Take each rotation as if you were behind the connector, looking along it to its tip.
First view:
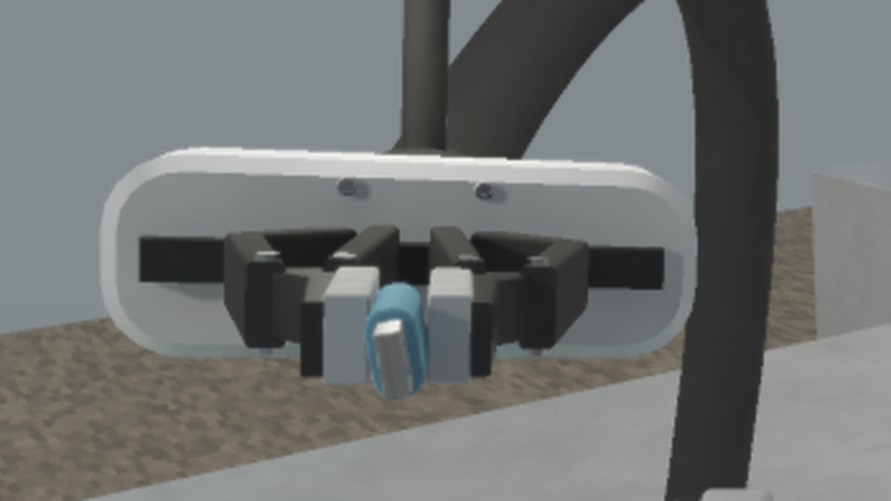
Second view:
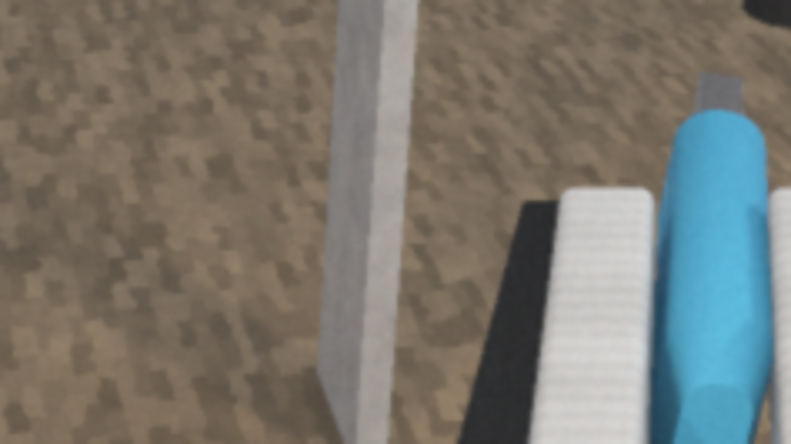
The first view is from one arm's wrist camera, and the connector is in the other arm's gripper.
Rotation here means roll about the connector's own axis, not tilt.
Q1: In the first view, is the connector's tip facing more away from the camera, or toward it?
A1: toward

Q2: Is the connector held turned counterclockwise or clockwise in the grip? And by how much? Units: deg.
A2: clockwise, 11°
